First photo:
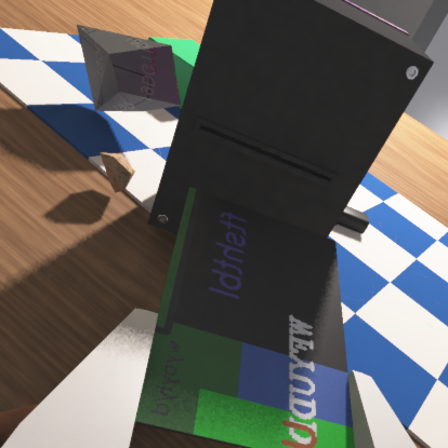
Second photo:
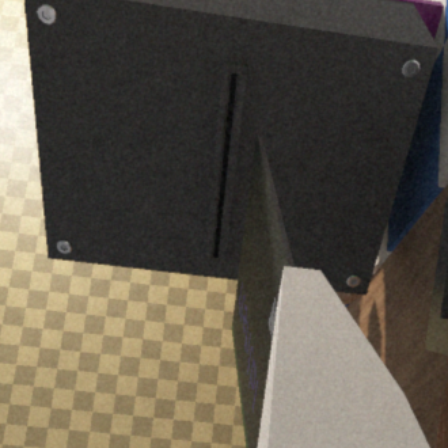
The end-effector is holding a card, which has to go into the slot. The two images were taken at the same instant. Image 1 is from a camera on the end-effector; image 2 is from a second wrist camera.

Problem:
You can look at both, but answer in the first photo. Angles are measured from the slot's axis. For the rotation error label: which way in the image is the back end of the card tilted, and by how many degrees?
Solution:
Left, 3°

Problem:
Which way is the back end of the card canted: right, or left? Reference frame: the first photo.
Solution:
It's canted left.

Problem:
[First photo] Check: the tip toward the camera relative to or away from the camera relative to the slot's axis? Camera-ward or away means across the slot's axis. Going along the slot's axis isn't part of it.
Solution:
away

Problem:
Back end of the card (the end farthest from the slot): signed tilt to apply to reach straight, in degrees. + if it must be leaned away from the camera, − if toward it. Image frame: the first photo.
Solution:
-6°

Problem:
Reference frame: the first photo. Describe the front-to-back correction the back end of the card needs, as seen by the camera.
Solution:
Leaning toward the camera

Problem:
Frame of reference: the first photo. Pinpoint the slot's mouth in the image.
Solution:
[268, 155]

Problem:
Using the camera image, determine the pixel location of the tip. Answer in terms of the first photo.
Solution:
[265, 215]

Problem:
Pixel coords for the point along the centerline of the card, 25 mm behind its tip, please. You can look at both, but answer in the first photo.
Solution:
[262, 264]

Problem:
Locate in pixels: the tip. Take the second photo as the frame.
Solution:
[244, 240]

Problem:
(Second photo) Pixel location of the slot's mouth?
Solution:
[224, 175]

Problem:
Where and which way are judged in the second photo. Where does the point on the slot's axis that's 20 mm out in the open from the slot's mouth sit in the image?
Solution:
[220, 211]

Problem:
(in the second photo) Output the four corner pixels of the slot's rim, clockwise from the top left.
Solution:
[230, 76], [237, 77], [218, 257], [213, 256]

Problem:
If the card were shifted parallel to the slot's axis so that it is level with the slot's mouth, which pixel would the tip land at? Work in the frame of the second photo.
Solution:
[247, 175]

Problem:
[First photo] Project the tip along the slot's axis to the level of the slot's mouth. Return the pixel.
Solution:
[264, 170]

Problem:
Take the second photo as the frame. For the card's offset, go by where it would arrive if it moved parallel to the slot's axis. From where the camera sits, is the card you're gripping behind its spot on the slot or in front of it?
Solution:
In front
